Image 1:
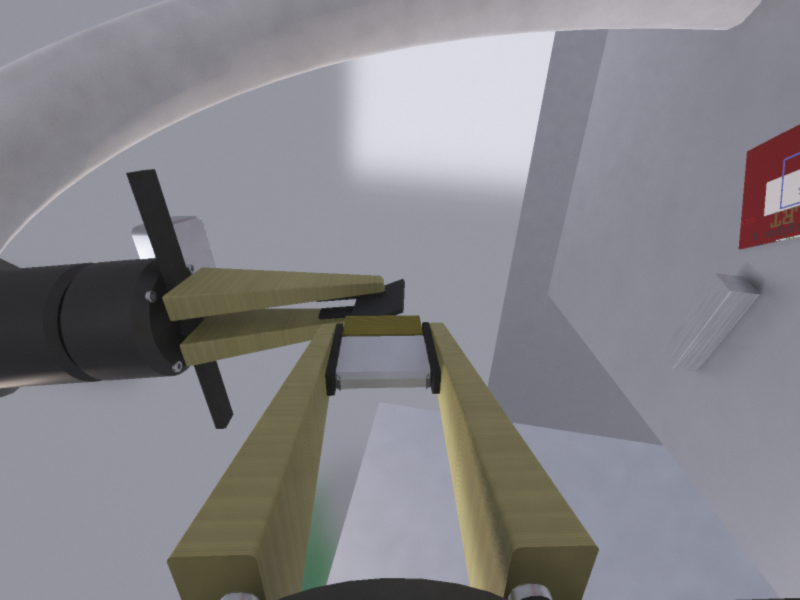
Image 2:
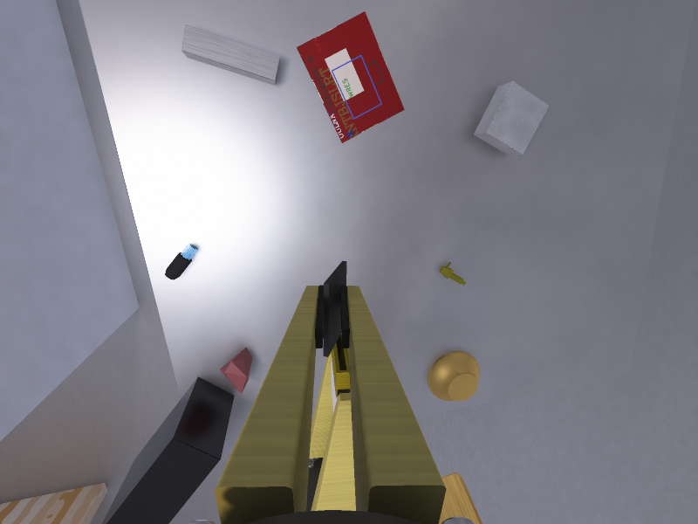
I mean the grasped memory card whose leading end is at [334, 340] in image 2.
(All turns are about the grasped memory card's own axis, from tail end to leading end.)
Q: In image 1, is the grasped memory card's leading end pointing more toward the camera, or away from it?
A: Toward
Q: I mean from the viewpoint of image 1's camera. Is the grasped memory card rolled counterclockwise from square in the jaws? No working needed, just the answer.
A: Yes
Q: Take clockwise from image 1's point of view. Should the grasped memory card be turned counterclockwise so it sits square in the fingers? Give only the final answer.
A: No
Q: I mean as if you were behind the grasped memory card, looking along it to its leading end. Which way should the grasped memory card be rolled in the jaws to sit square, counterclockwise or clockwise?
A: Counterclockwise
